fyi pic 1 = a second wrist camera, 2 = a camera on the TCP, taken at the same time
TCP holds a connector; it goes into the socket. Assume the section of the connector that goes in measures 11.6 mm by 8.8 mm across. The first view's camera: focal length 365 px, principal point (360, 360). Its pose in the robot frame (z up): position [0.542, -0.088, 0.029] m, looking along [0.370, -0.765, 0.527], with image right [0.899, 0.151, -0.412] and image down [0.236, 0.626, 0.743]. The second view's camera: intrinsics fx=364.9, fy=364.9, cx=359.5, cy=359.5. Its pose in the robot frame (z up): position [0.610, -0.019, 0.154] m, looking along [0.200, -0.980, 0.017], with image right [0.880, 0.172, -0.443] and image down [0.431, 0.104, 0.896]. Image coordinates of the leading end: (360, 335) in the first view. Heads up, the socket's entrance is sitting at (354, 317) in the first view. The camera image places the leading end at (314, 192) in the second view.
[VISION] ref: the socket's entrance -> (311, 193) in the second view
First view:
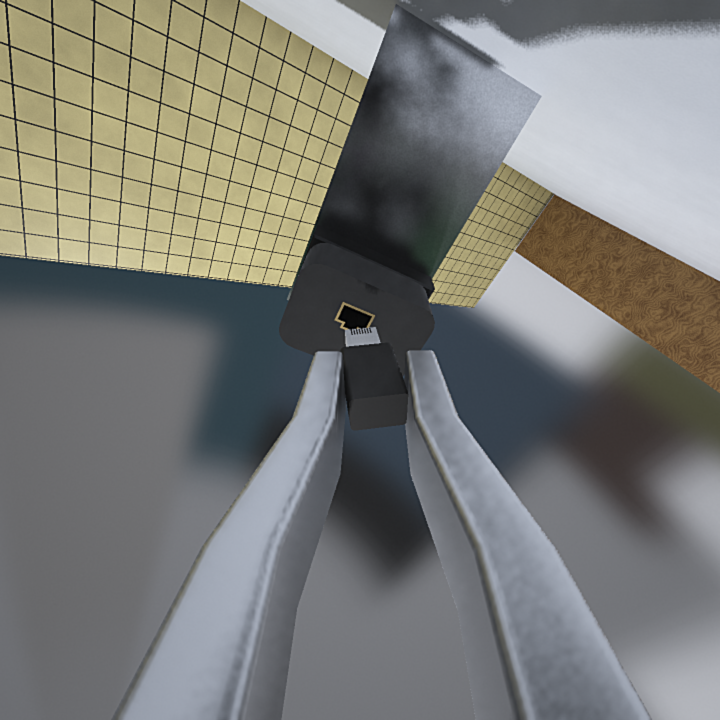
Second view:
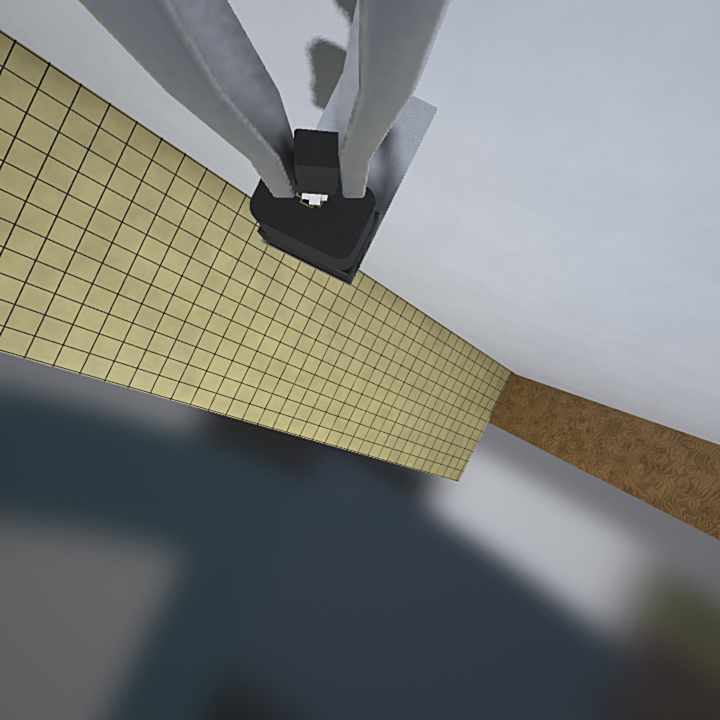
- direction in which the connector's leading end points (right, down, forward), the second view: [-0.16, -0.06, 0.99]
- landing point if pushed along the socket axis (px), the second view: (316, 200)
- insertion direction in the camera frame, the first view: [0.03, -0.57, 0.82]
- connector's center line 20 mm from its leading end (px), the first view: (368, 367)
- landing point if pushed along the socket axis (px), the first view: (360, 324)
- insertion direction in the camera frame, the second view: [0.00, -0.02, 1.00]
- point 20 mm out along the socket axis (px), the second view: (305, 173)

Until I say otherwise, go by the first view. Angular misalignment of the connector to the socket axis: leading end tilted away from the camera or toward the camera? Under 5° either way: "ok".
ok

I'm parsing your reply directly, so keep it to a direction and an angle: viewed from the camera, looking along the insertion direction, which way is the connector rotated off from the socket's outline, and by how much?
counterclockwise 26°

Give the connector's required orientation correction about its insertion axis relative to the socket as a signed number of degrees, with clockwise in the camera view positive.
26°

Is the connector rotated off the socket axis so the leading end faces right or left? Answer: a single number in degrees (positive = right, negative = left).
-9

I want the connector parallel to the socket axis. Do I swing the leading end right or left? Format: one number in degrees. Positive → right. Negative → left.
9
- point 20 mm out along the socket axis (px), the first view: (352, 344)
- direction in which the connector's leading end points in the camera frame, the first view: [-0.13, -0.60, 0.79]
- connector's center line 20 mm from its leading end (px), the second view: (315, 174)

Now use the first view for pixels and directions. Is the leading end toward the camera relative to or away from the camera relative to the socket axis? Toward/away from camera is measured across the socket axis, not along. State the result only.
away

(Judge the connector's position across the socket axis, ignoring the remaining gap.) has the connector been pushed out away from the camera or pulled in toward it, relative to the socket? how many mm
pushed out away from the camera, 3.0 mm
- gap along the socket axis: 8.2 mm

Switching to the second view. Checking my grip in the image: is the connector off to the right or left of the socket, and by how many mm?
Right, 1.3 mm
